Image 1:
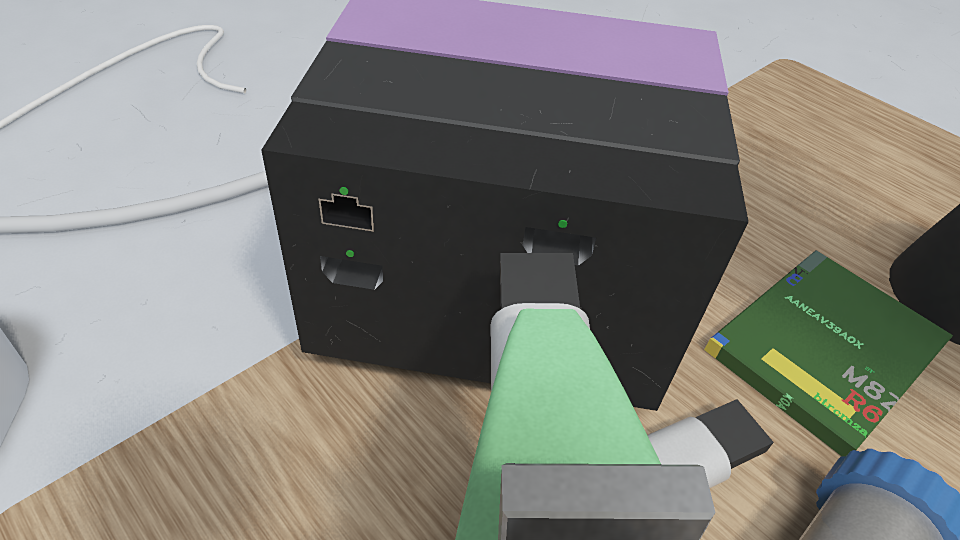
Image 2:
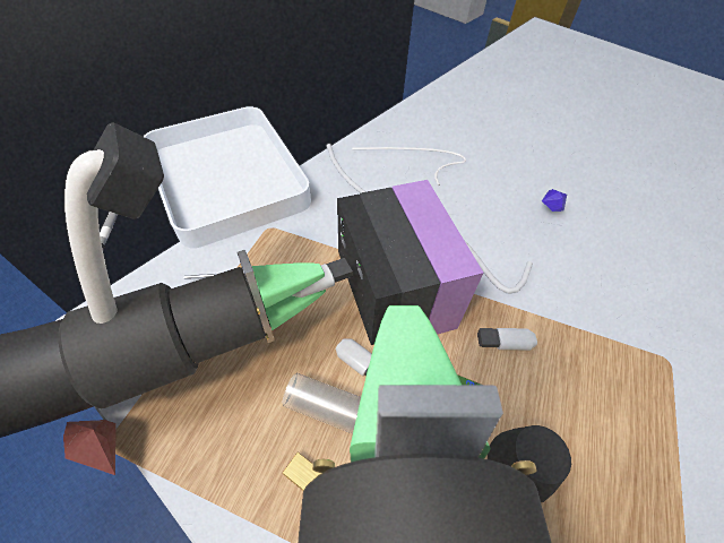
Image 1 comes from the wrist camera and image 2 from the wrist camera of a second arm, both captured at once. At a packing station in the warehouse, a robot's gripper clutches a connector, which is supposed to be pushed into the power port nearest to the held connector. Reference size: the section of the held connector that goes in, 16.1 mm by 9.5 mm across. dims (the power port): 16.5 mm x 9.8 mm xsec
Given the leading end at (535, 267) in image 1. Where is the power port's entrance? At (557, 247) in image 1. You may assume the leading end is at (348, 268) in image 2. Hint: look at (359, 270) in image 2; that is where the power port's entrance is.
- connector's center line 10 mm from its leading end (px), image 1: (537, 299)
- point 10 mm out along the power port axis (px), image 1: (554, 277)
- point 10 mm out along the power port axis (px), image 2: (347, 273)
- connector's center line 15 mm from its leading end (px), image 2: (331, 274)
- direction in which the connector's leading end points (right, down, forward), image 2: [0.90, -0.32, 0.28]
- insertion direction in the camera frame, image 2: [0.96, -0.22, 0.20]
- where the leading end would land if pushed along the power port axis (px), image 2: (357, 266)
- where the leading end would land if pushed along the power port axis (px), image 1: (538, 244)
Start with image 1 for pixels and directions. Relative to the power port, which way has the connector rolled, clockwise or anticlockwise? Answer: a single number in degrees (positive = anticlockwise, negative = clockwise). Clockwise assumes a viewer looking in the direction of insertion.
4
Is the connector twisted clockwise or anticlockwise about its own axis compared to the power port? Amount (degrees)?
4° anticlockwise
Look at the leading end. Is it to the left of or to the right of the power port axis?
left
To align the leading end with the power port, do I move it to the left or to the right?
right
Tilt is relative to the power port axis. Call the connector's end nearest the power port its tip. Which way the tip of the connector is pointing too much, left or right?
It points too much to the left.
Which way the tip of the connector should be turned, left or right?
It should be turned to the right.
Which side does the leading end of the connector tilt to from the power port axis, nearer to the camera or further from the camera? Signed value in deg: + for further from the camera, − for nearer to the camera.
0
